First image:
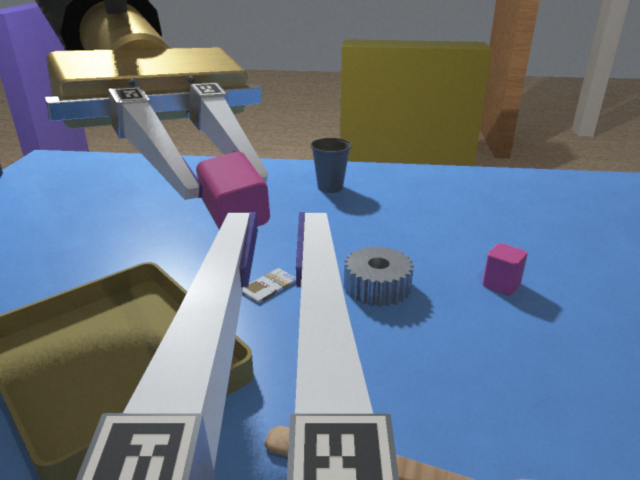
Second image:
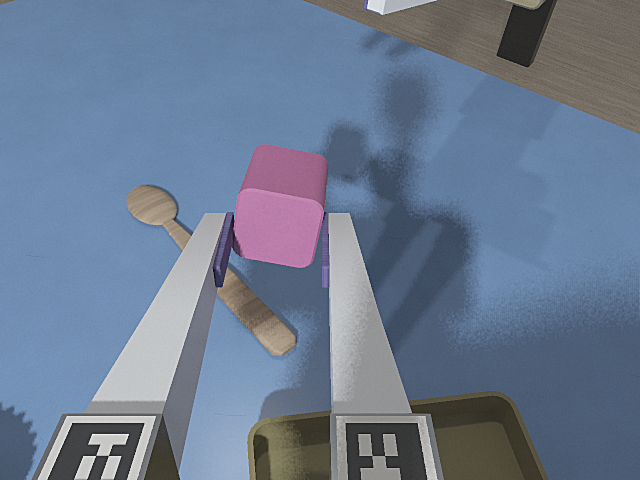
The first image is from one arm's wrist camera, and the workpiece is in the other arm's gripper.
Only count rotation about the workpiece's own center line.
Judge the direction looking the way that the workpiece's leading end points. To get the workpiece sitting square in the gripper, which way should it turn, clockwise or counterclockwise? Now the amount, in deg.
counterclockwise, 11°
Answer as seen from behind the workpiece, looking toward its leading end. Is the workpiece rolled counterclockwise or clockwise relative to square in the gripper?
clockwise
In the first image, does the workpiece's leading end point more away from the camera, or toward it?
toward
